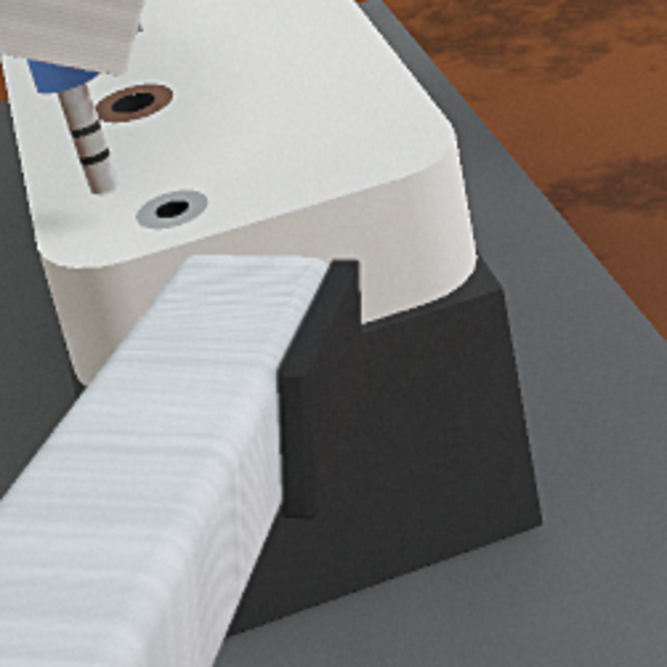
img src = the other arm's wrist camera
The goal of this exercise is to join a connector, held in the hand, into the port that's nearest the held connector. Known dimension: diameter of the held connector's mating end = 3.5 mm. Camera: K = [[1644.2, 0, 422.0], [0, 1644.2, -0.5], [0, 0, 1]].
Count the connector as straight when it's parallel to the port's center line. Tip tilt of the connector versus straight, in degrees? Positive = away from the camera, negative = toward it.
-8°
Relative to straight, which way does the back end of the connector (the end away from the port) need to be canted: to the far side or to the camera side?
Camera side
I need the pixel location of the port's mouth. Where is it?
(172, 209)
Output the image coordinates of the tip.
(106, 191)
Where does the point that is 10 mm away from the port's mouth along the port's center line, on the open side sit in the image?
(152, 134)
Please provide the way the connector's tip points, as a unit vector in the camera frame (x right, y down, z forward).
[0.25, 0.93, 0.28]
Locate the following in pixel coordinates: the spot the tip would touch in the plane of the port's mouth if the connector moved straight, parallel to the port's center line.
(115, 222)
